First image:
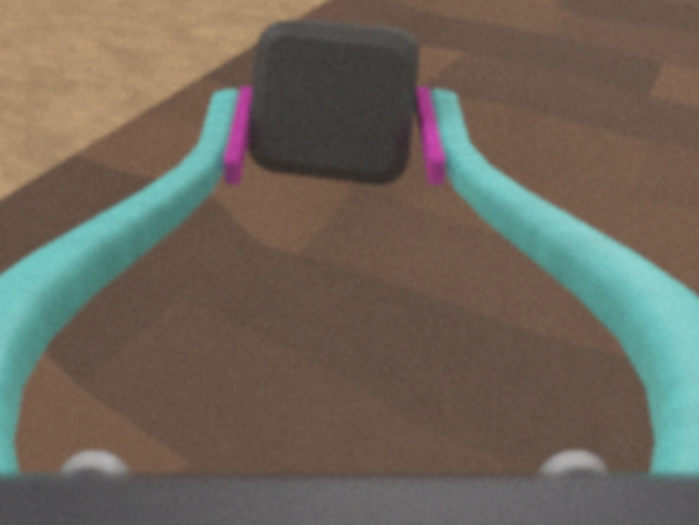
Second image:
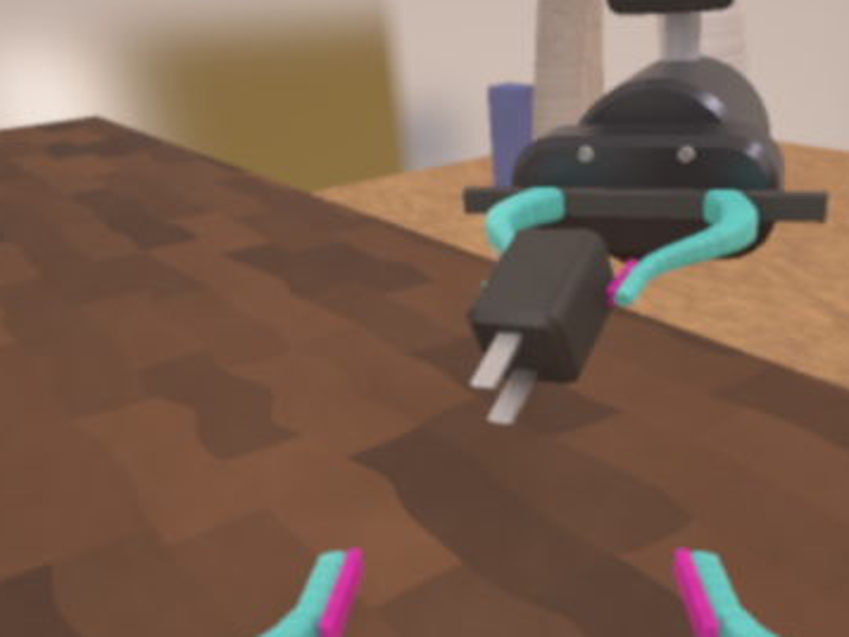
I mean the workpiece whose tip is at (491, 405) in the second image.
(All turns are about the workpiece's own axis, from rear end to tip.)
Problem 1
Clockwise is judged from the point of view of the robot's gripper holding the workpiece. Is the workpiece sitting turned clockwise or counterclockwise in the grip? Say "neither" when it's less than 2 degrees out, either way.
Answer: clockwise
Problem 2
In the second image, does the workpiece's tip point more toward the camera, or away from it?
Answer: toward
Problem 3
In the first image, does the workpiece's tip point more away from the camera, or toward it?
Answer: away
